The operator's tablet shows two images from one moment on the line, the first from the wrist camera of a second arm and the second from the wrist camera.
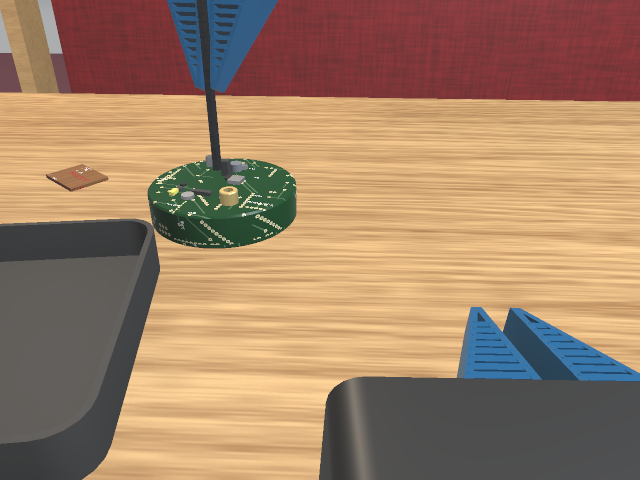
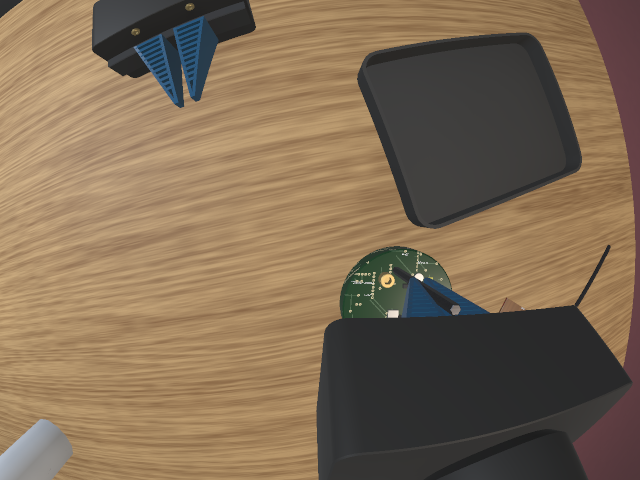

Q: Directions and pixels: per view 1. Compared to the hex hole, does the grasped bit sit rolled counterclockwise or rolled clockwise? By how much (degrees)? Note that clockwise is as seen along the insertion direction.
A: Can't tell exactly from this view: probably between 10° clockwise and 23° counterclockwise. A closer look or another angle would help.

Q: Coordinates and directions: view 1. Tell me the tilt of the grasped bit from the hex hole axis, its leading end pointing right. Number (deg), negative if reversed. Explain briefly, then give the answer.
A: Leading end at (217, 169)
50 mm back along its center line: (206, 55)
If it were straight, that would be at (206, 55)
The difference has a component of 0.0 px left
At about 2.47 px/mm, that's 0.0 / 2.47 = 0.0 mm
Its rear end leans asin(0.0 / 50) = 0° that way
So: 0

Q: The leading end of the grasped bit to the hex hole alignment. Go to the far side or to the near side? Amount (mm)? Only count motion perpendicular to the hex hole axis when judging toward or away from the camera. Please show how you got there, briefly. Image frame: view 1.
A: View 1: leading end at (217, 169), hex hole at (228, 189)
View 2: leading end at (395, 270), hex hole at (387, 281)
Let g be the gap along the axis, d the offset away from view 1's camera, and s the offset to the right in view 1
s ≈ -4.2 mm
In view 1 it looks 9.7 mm out along the axis: 0.91 g + 0.4 d = 9.7
In view 2 it looks -0.5 mm out along the axis: 0.34 g + 0.84 d - 0.41 s = -0.5
Solving: g = 14.4 mm, d = -8.5 mm
So: 8.5 mm to the far side

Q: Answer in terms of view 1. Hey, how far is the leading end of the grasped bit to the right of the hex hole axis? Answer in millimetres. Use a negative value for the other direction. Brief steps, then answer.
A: Leading end at (217, 169), hex hole at (228, 189)
Gap along the axis ≈ 14.4 mm
Pushed straight in, it lands at (220, 197)
Its miss has a component of 9.0 px left
Scale that way ≈ 2.12 px/mm
Offset = 9.0 / 2.12 = 4.2 mm
So: -4.2
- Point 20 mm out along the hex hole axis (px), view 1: (225, 150)
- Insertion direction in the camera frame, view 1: [0.00, 0.87, 0.49]
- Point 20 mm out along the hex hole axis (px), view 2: (397, 288)
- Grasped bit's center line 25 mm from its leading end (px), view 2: (410, 279)
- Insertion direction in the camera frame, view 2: [-0.05, -0.09, 0.99]
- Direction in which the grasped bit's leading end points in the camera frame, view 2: [-0.05, -0.09, 0.99]
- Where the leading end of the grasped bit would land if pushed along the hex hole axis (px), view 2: (389, 265)

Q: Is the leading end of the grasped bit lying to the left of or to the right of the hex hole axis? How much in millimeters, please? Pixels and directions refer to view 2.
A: 0.4 mm right
